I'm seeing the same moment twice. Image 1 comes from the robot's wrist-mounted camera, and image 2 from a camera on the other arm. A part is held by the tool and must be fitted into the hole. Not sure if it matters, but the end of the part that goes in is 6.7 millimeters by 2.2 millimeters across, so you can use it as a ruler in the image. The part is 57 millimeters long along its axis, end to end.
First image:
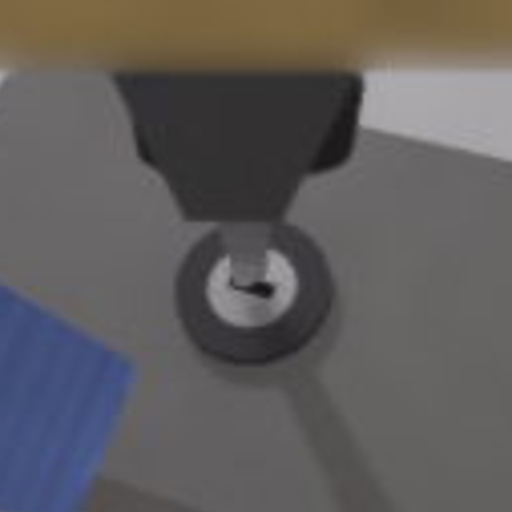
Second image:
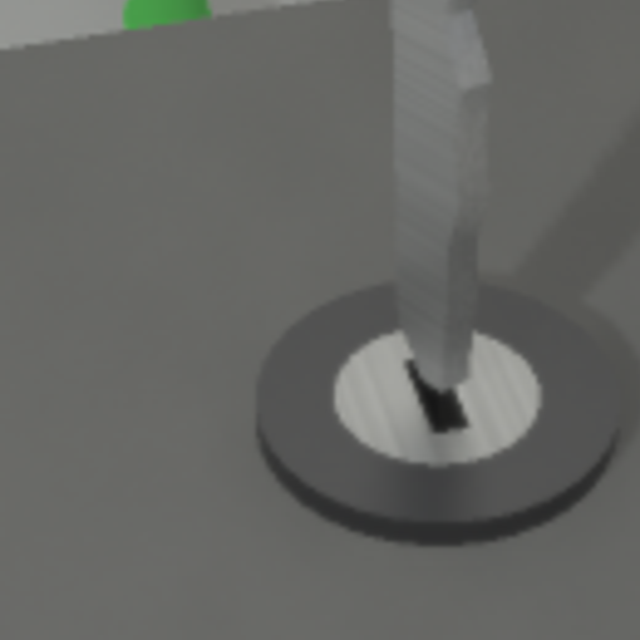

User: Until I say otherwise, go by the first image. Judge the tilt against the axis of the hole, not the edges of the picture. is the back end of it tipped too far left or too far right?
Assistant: right

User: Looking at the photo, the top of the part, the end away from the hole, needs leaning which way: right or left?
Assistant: left

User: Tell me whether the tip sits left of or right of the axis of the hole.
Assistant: left

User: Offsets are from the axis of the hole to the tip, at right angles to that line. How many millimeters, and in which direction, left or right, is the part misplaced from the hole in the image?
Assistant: 1.0 mm, left

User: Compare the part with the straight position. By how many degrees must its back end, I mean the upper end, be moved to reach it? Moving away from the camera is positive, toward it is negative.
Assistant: +6°

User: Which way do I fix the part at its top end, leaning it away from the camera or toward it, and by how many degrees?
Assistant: Away from the camera, 6°

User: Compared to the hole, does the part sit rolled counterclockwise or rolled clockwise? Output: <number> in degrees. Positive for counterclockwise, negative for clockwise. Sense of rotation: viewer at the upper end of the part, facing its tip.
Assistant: 21

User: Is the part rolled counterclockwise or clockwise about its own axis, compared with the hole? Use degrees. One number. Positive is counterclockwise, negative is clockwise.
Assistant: 21

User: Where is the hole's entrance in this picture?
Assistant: (251, 286)

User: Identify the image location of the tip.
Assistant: (242, 278)

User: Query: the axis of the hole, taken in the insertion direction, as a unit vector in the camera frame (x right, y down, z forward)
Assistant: [0.15, 0.47, 0.87]

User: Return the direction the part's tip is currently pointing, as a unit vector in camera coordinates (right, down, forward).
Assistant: [0.00, 0.42, 0.91]

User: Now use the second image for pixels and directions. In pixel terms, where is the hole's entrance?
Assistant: (436, 394)

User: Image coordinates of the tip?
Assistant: (445, 378)

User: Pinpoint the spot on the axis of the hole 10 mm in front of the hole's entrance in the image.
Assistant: (442, 267)

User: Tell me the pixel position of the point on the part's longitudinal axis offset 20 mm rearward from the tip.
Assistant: (444, 73)

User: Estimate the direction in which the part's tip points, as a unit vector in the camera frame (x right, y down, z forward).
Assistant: [0.08, 0.77, 0.63]

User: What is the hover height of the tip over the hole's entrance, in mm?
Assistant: 2.2 mm

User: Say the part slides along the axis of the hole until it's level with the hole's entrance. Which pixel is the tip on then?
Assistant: (443, 405)

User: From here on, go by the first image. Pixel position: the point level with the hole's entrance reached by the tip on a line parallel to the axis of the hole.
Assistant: (244, 285)
